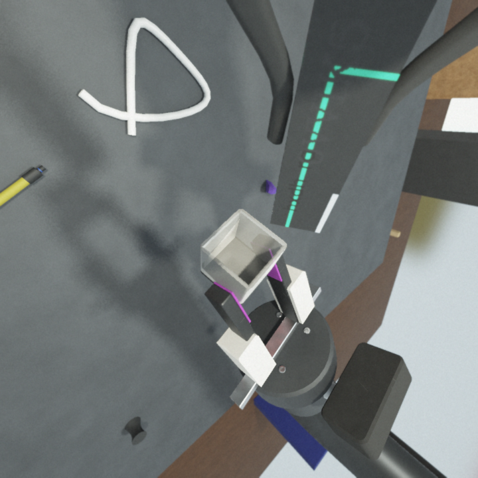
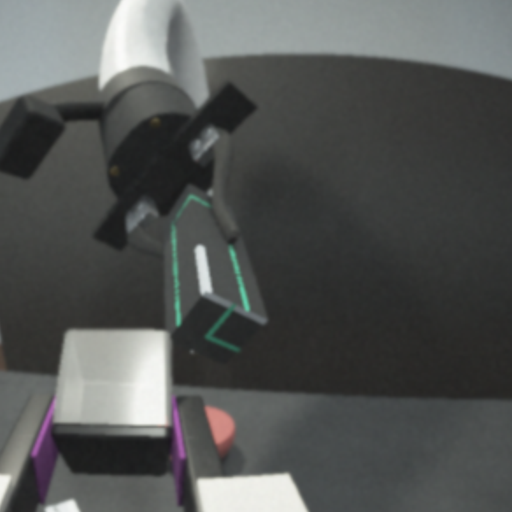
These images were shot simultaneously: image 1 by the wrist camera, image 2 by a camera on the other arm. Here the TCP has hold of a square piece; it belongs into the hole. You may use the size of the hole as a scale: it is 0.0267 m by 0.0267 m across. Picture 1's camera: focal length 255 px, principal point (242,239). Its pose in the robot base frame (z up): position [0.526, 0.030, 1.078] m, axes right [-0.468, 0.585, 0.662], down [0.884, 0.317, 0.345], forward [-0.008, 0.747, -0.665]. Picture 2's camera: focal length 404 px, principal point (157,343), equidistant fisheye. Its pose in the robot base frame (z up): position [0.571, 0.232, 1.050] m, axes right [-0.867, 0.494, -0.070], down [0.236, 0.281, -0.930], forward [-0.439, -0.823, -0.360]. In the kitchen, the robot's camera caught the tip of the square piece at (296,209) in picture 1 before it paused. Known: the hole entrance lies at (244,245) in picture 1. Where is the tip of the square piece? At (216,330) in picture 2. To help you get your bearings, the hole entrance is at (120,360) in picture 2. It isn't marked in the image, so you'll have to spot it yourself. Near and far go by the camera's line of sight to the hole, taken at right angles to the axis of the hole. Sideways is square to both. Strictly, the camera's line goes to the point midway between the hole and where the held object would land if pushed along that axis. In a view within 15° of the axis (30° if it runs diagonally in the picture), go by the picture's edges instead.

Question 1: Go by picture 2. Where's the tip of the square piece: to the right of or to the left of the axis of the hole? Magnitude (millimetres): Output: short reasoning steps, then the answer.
Leading end at (216,330), hole at (120,360)
Gap along the axis ≈ 6.7 mm
Pushed straight in, it lands at (218,348)
Its miss has a component of 98.9 px right
Scale that way ≈ 3.22 px/mm
Offset = 98.9 / 3.22 = 30.7 mm
Answer: 30.7 mm right
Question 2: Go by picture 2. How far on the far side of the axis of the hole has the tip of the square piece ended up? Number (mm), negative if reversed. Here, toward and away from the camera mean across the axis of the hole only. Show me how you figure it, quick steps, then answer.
Picture 2: leading end at (216,330), hole at (120,360)
Picture 1: leading end at (296,209), hole at (244,245)
Let g be the gap along the axis, d the offset away from picture 2's camera, and s the offset to the right in picture 2
s ≈ 30.7 mm
In picture 2 it looks 11.3 mm out along the axis: 0.83 g - 0.56 d + 0.08 s = 11.3
In picture 1 it looks 18.3 mm across the axis (right is positive): -0.9 d + 0.43 s = 18.3
Solving: g = 6.8 mm, d = -5.7 mm
Answer: -5.7
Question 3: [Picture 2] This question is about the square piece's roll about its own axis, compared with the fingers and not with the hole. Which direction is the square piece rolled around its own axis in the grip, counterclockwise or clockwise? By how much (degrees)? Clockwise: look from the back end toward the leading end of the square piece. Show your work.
Across its leading end, its midline runs from (184,317) to (245,343)
Square in the fingers, that would run from (188,312) to (241,347)
So it's rolled about 11° clockwise
Answer: 11° clockwise
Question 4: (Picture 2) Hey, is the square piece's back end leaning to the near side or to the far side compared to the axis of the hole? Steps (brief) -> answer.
Leading end at (216,330)
50 mm back along its center line: (203,248)
If it were straight, that would be at (204,233)
The difference has a component of 14.3 px to the far side
At about 1.91 px/mm, that's 14.3 / 1.91 = 7.5 mm
Its back end leans asin(7.5 / 50) = 9° that way, so its leading end points to the near side
Answer: far side
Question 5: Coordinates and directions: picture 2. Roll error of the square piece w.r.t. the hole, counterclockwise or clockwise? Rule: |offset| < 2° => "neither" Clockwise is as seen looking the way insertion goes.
counterclockwise
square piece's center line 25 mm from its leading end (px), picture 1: (309,170)
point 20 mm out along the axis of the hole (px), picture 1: (252,224)
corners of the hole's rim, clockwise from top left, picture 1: (204,246), (241,212), (283,244), (248,284)
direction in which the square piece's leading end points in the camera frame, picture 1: [-0.03, 0.54, 0.84]
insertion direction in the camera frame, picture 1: [-0.14, 0.45, 0.88]
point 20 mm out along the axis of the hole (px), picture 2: (123,313)
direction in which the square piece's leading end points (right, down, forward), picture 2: [0.00, 0.70, -0.71]
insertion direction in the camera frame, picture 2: [0.00, 0.80, -0.60]
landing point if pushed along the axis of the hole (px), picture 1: (292,216)
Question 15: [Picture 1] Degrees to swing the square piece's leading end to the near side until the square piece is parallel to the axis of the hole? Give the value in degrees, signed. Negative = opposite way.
-2
